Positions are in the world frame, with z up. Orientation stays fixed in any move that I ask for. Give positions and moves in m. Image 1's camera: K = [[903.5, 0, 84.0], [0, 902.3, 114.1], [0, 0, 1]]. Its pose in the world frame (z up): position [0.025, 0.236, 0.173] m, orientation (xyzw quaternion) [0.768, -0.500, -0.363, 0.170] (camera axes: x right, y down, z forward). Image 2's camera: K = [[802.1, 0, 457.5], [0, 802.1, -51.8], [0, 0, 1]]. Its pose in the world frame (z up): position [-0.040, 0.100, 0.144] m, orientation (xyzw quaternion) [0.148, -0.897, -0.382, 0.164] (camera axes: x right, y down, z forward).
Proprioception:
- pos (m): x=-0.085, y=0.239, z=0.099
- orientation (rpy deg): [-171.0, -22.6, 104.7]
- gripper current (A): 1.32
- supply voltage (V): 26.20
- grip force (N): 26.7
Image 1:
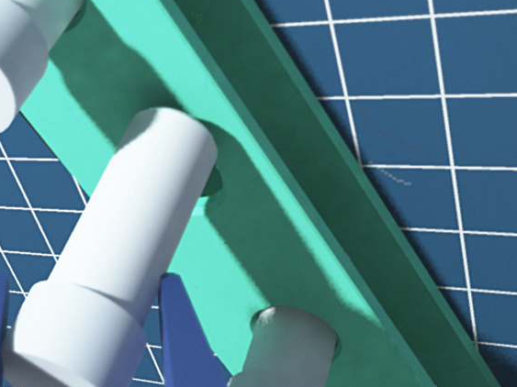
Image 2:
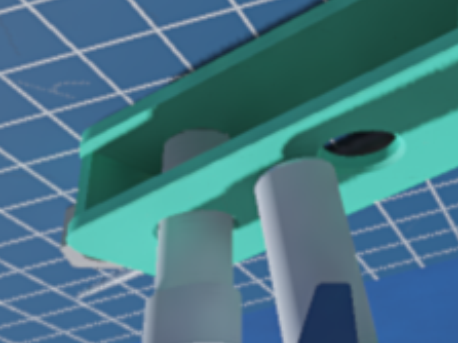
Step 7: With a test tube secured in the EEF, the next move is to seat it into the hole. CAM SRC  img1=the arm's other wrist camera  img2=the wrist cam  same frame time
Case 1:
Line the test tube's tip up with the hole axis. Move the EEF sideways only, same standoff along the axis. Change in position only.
x=-0.012, y=-0.004, z=0.000
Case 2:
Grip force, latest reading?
26.7 N
